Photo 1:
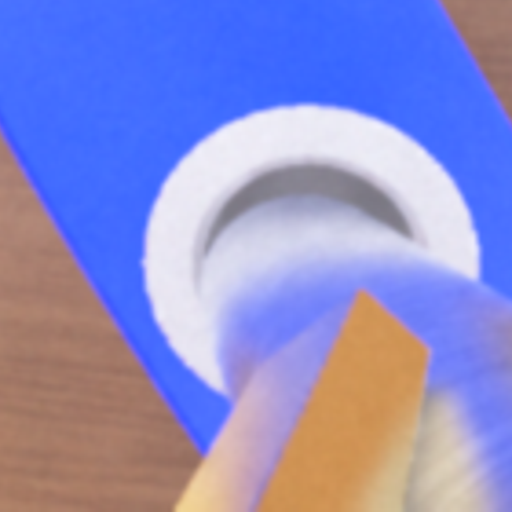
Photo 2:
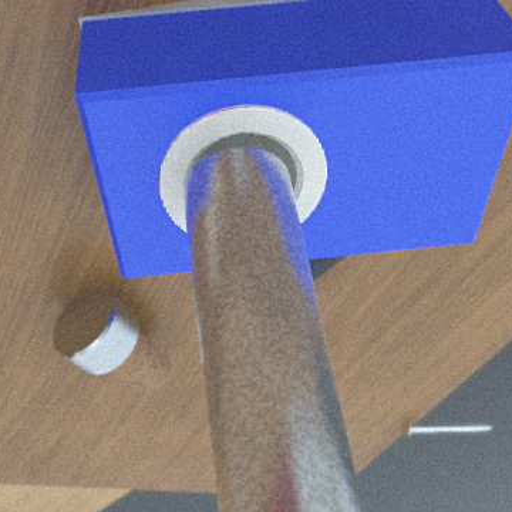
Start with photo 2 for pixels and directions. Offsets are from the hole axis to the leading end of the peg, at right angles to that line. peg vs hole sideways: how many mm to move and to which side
2.0 mm, right
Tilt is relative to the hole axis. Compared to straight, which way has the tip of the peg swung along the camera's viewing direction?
Toward the camera
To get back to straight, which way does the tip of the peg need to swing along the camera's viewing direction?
Away from the camera
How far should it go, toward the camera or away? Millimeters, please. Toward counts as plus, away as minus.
-2.3 mm
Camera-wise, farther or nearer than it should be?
Nearer
